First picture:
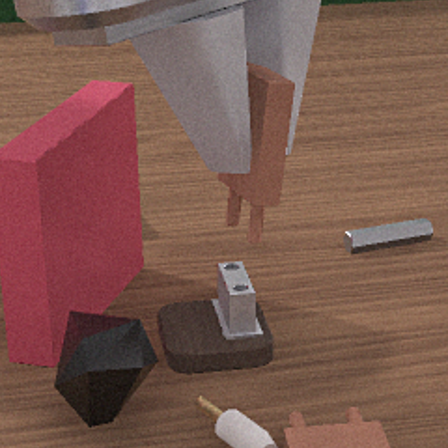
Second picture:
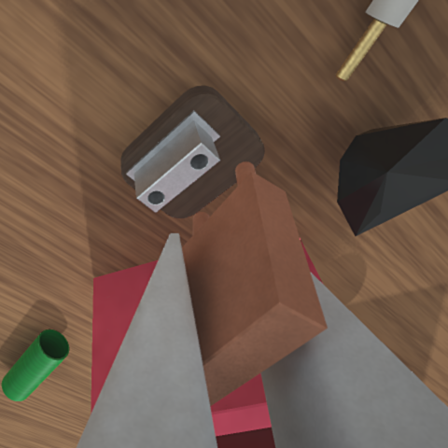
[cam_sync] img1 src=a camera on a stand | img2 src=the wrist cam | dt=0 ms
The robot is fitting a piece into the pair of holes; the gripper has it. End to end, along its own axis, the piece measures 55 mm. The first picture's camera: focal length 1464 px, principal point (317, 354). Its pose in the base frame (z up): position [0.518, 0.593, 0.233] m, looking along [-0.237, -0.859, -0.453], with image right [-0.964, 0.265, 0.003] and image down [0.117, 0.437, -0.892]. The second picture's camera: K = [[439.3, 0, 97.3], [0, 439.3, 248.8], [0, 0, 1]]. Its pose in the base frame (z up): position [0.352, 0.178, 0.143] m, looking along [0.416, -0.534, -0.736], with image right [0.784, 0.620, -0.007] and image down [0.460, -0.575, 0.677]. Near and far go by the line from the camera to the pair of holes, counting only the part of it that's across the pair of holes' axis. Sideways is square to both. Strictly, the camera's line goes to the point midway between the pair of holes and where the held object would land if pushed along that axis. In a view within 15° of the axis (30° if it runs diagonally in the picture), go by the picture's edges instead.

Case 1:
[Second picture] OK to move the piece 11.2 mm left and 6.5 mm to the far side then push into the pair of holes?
No. Tilt the piece's rear end 7 degrees right and 6 degrees to the far side, pivoting on its tip. Turn it 14 degrees clockwise, as seen from its rear end. Then make that move, and guide it straight in.
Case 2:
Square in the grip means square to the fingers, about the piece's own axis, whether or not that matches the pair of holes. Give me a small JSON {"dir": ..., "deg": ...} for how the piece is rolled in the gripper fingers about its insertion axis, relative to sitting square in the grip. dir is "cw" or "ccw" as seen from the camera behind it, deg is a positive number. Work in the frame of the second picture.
{"dir": "cw", "deg": 28}
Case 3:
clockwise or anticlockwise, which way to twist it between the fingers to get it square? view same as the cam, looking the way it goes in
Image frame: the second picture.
anticlockwise
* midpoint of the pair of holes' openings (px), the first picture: (235, 277)
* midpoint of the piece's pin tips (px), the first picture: (242, 233)
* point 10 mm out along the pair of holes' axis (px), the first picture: (235, 250)
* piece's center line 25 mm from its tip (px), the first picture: (251, 161)
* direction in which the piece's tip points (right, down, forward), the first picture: [-0.13, 0.92, 0.36]
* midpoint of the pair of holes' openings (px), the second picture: (177, 180)
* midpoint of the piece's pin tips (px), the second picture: (221, 194)
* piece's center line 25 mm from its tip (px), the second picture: (227, 253)
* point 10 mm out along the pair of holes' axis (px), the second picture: (181, 199)
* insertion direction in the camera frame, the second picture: [0.01, -0.68, 0.74]
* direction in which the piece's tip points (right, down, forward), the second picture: [0.16, -0.63, 0.76]
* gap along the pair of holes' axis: 21.6 mm
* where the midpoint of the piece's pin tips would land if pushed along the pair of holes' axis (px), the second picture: (207, 152)
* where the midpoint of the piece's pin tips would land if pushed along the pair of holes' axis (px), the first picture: (243, 291)
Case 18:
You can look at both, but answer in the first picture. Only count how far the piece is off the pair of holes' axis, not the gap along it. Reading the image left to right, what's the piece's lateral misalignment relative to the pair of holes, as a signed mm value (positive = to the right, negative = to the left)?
+2.7 mm
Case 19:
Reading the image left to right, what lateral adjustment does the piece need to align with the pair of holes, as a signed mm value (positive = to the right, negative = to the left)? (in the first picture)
-2.7 mm
